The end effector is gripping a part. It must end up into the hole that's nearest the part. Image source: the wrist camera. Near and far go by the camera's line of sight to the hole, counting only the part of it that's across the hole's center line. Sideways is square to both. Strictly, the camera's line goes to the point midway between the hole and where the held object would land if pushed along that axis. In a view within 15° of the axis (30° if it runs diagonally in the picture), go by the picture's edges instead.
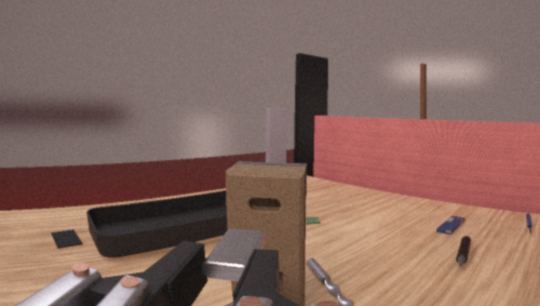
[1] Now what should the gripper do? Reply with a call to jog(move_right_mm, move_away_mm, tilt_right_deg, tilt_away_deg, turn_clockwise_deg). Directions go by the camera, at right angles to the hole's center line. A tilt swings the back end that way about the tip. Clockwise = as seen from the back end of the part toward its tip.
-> jog(0.0, 0.0, 0, 0, 0)
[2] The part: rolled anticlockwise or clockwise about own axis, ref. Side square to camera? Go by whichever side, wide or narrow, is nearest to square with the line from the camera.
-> Anticlockwise
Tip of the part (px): (246, 236)
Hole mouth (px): (264, 205)
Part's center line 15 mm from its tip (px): (236, 253)
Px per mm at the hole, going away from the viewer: 1.9
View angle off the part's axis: 26.2 degrees
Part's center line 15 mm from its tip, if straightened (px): (236, 253)
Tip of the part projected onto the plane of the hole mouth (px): (264, 205)
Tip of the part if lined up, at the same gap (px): (246, 236)
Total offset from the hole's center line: 0.000 m
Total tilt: 0.1 degrees
